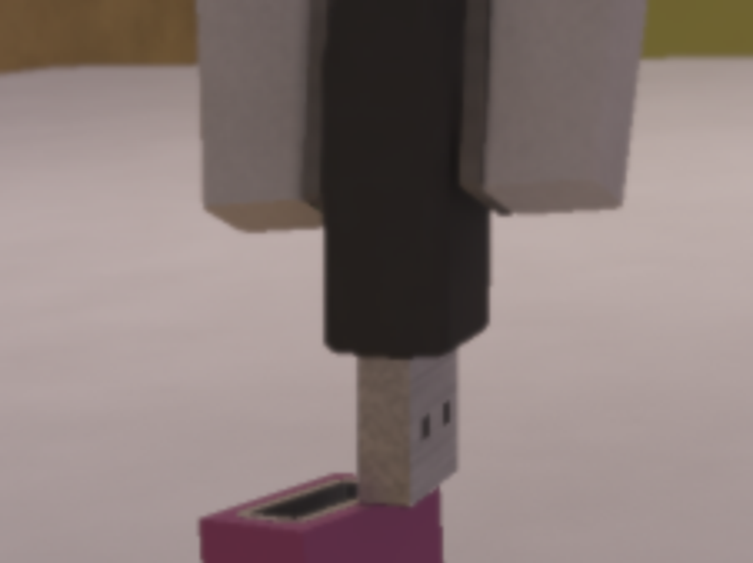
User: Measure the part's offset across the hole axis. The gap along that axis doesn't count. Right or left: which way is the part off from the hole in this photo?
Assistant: It's off to the right.

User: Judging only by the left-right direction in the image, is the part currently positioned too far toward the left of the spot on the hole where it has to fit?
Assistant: No

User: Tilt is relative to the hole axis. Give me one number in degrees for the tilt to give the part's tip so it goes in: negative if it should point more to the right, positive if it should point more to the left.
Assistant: -3°

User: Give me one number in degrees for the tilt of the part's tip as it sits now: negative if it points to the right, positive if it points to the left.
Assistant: +3°

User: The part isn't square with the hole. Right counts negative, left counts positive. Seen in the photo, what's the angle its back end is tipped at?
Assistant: -3°
